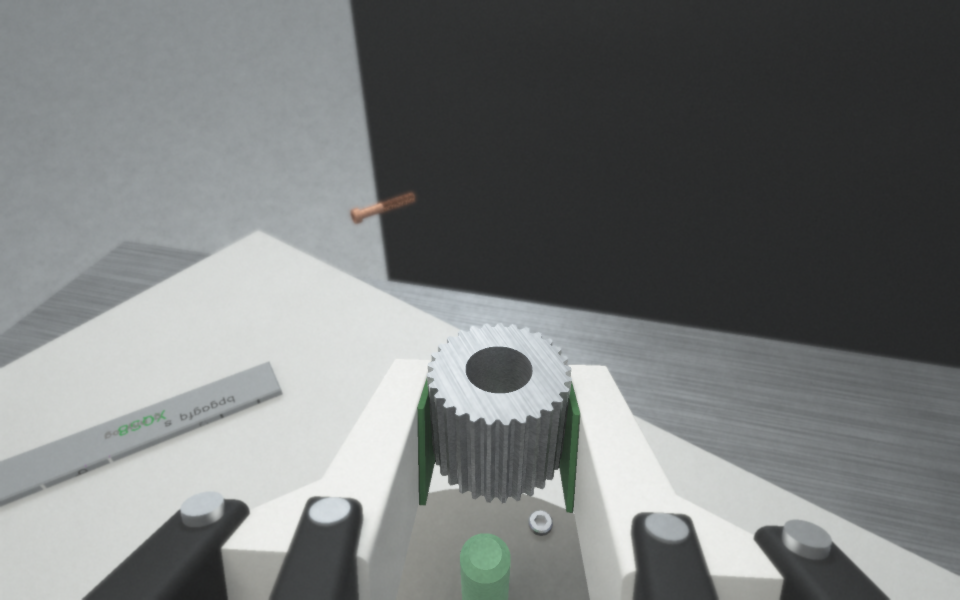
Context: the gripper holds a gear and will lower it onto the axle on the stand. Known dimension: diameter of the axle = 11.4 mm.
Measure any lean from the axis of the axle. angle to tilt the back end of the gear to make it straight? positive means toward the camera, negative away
+3°
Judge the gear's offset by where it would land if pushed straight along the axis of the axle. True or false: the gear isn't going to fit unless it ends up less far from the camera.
True
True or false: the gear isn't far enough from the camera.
False
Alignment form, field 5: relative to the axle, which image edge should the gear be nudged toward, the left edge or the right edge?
Left edge
